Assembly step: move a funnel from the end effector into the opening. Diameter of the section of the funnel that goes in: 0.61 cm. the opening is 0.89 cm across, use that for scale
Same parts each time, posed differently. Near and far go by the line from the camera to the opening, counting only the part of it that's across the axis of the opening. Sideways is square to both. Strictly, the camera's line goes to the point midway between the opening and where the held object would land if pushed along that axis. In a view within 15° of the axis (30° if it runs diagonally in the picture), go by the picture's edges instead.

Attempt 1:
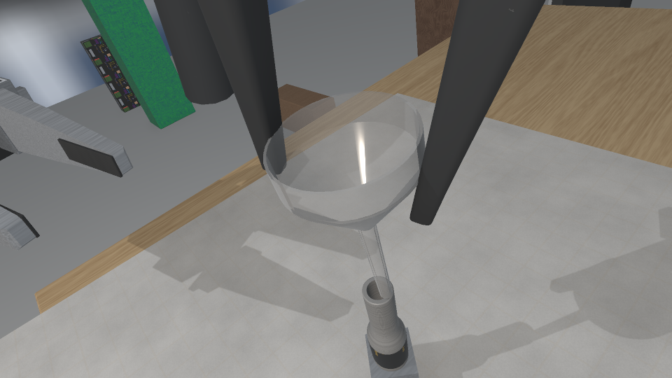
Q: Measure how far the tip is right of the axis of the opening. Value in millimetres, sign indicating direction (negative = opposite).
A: 3
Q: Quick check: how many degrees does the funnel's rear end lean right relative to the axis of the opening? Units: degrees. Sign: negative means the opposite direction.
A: -3
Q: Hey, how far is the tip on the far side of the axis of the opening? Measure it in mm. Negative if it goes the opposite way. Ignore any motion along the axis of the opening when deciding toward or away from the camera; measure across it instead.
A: -3

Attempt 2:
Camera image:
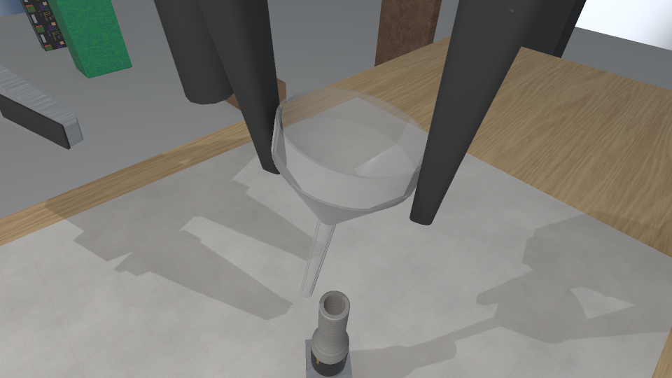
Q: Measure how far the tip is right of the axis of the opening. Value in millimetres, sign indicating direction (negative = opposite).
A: -11
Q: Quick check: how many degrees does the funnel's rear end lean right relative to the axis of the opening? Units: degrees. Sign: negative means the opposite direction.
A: 9
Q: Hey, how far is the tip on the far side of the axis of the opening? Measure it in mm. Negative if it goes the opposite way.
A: 1

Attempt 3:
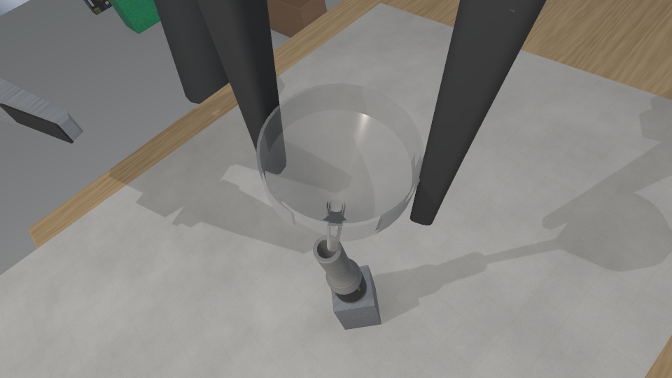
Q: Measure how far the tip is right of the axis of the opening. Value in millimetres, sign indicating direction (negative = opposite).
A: 3
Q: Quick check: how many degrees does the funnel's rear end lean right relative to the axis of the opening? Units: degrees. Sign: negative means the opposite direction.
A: 10

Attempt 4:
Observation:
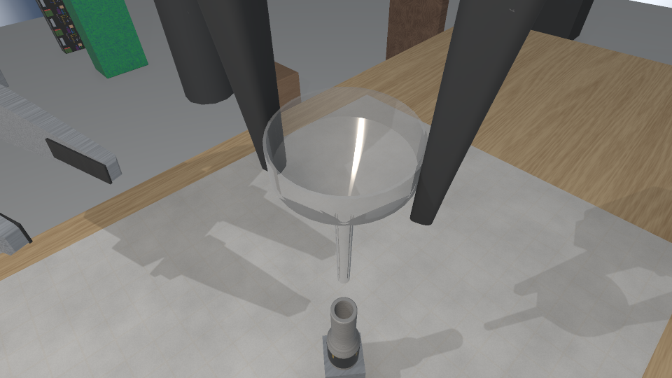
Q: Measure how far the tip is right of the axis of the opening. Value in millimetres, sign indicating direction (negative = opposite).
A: 0
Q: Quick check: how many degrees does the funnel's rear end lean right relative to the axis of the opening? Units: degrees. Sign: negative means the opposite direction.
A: 0
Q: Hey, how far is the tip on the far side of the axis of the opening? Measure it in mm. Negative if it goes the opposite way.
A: 1

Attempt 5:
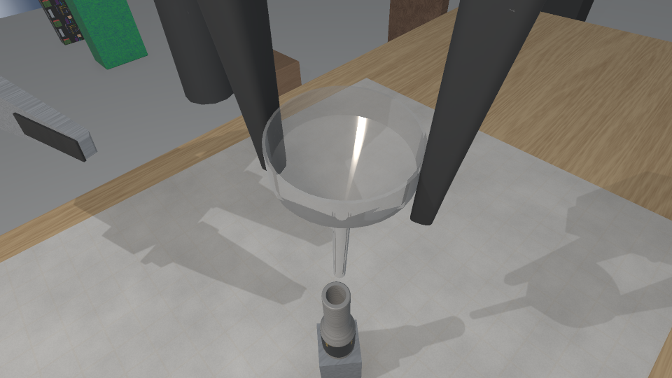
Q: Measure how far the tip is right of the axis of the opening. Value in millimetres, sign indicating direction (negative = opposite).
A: 2
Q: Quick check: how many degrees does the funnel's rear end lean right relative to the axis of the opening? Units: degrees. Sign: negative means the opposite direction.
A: 2
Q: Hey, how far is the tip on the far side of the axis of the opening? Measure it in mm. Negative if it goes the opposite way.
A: 4

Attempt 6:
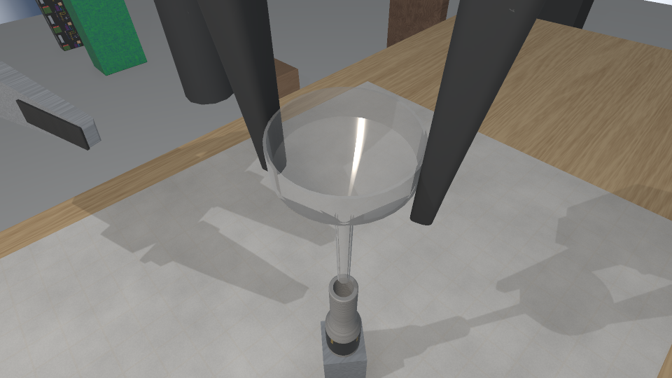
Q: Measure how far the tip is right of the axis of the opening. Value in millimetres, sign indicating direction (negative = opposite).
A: 0
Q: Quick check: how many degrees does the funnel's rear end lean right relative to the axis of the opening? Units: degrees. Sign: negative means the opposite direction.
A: 0
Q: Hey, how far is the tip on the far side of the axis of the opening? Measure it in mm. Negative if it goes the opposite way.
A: 0

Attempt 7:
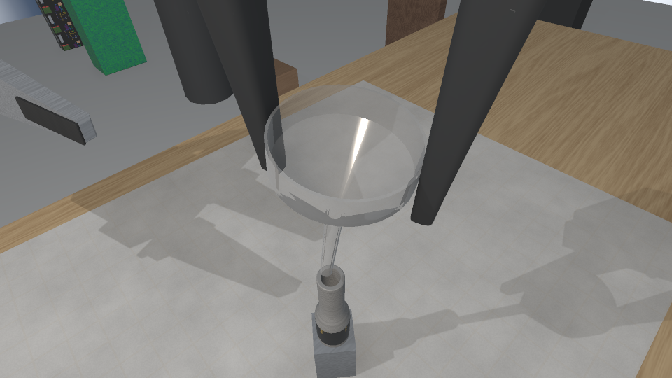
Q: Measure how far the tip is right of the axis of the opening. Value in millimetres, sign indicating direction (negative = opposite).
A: -2
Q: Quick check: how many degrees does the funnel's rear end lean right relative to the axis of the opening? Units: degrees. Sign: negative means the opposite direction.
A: 6
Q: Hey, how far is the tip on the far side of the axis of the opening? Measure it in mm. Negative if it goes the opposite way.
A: -3

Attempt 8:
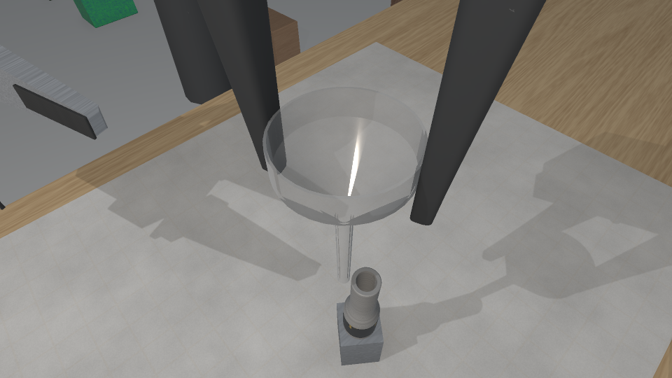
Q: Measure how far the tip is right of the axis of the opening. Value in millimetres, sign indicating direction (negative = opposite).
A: -9
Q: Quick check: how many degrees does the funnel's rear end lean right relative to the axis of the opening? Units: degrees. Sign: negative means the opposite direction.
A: -1
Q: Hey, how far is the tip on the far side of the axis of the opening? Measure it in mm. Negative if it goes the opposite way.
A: -1
